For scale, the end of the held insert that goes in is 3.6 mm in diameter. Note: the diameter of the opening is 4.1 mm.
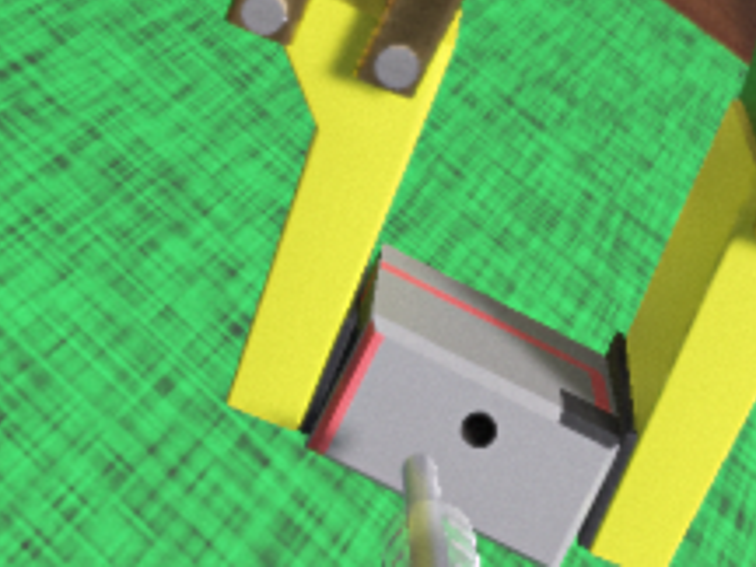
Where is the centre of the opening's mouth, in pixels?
[478, 430]

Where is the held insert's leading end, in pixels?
[418, 469]

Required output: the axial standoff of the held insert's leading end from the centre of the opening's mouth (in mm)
7.6 mm

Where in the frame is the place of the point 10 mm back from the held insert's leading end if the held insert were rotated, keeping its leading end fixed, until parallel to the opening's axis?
[414, 526]

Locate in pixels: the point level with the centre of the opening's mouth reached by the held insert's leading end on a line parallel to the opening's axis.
[420, 431]

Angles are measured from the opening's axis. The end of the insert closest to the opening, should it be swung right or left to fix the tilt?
It should be swung right.

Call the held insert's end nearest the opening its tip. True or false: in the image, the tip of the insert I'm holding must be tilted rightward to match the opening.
True
